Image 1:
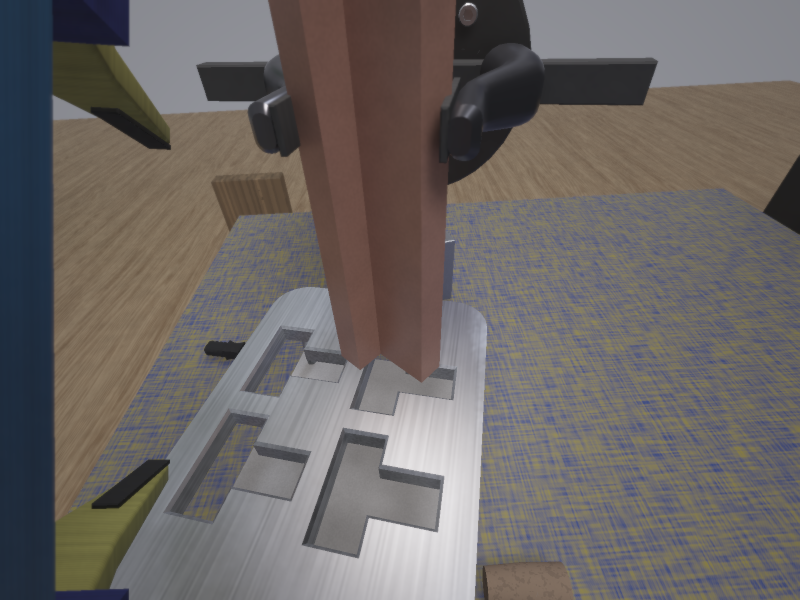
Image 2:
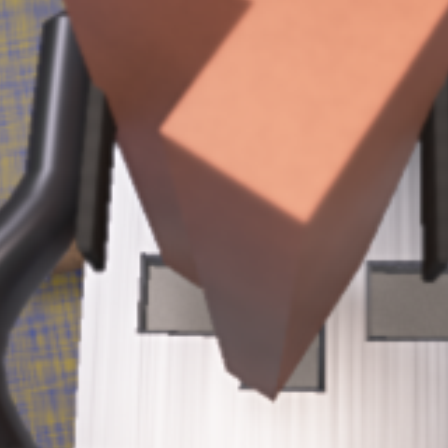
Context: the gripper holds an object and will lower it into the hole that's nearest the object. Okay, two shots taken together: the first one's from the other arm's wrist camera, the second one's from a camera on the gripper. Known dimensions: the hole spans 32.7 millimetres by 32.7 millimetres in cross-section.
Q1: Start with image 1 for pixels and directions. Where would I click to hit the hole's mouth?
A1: (408, 376)

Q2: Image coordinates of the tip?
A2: (399, 352)

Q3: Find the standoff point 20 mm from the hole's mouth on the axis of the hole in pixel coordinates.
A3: (406, 338)

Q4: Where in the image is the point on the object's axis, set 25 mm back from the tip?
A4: (396, 298)

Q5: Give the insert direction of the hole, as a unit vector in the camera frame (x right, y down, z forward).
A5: [0.04, 0.76, 0.65]

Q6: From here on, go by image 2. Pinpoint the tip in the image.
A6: (248, 288)

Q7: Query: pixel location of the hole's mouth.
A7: (232, 296)

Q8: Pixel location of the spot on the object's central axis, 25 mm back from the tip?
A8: (246, 256)

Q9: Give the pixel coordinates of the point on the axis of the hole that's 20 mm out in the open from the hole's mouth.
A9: (229, 274)

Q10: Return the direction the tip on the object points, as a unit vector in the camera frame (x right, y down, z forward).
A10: [-0.07, 0.35, 0.93]

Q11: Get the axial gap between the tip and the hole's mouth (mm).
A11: 11.5

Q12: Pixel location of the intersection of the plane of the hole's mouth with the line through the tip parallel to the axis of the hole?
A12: (249, 300)

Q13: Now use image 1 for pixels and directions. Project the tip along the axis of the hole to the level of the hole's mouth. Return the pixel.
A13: (400, 373)

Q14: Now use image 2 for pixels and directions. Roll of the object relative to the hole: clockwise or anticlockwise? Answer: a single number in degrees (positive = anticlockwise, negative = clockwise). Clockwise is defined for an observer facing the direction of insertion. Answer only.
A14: -31.4

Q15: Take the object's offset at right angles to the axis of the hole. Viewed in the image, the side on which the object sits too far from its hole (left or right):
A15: Right
